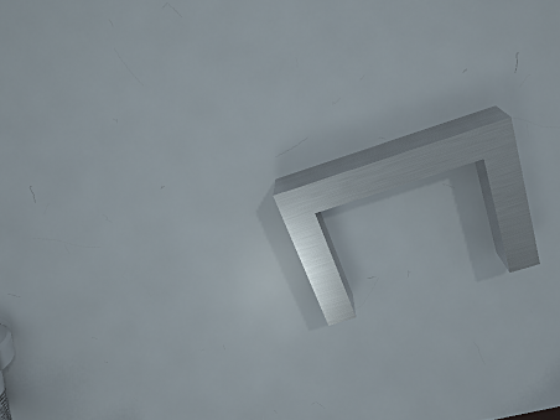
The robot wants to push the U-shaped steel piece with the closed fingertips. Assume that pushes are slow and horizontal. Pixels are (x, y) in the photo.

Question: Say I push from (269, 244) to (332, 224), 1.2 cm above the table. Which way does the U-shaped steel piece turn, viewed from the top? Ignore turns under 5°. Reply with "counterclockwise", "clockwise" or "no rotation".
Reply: no rotation
